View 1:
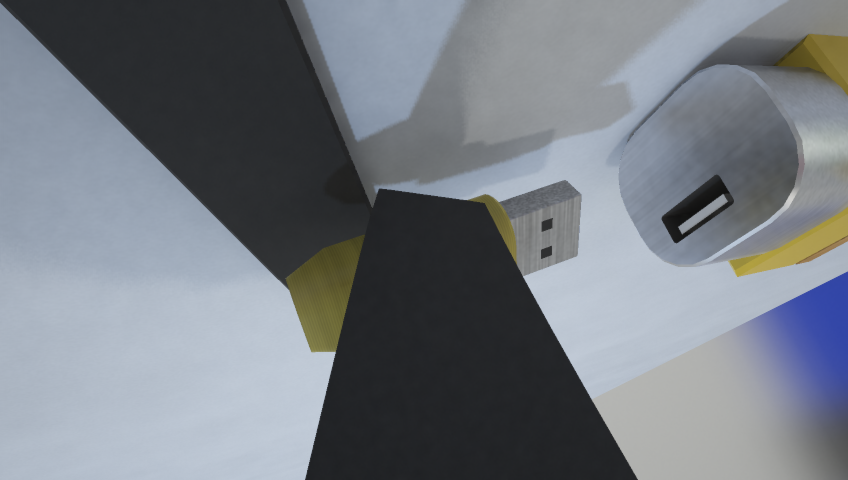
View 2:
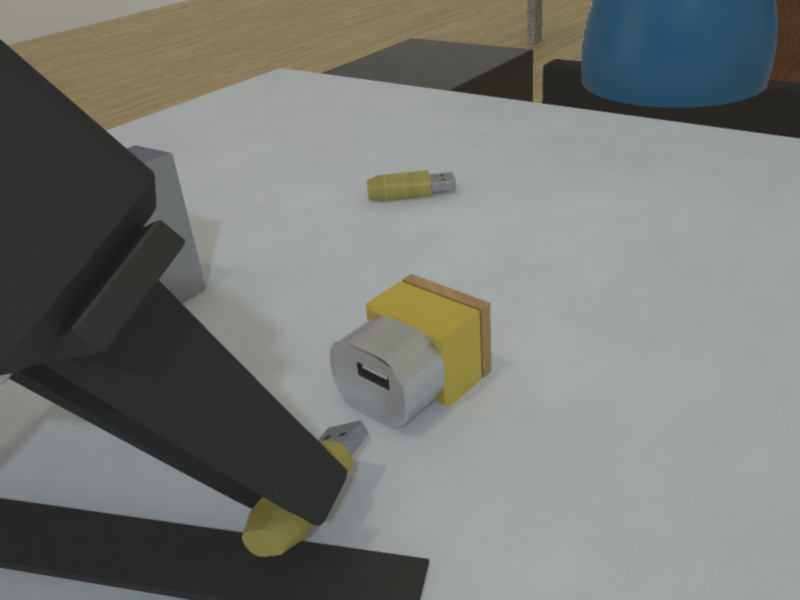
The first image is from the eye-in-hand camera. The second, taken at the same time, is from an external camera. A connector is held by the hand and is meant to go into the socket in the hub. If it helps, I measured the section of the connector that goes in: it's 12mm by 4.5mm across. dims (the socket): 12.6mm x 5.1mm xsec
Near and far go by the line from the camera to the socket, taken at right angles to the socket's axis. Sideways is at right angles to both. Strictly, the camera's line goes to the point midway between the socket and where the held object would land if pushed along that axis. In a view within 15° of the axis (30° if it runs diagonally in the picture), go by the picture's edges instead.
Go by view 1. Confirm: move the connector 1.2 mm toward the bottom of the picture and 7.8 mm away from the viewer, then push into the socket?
Not yet. That move goes the wrong way. Tilt the connector's back end 11° toward the top of the picture and 15° toward the viewer, pivoting on its tip. Roll it 27° clockwise, as seen from its back end. Shift the connector 1.2 mm toward the bottom of the picture and 7.8 mm toward the viewer. Then guide it straight in.
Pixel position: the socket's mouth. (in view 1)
x=695, y=210
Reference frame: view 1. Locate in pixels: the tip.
x=572, y=218
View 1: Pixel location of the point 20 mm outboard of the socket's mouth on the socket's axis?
x=597, y=223
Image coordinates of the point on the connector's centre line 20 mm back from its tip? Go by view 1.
x=451, y=261
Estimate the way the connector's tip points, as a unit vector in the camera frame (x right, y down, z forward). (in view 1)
[0.92, -0.32, 0.21]
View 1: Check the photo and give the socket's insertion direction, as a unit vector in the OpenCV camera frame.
[0.88, -0.11, 0.46]
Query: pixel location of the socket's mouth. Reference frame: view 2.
x=372, y=375
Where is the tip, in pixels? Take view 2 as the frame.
x=348, y=430
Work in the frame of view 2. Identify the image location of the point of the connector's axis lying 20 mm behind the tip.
x=312, y=477
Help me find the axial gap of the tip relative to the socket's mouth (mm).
17.5
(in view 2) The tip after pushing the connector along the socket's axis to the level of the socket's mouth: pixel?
x=391, y=396
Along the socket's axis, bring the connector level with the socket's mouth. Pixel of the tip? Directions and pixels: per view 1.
x=654, y=208
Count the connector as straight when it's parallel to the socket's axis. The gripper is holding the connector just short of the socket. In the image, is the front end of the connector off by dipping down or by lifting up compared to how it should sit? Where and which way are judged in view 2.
up
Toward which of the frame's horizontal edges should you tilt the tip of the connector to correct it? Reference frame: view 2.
Toward the bottom edge
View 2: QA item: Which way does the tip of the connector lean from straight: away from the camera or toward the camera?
The tip leans 15° away from the camera.
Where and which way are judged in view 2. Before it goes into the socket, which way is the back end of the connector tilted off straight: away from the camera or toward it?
The back end is tilted 15° toward the camera.
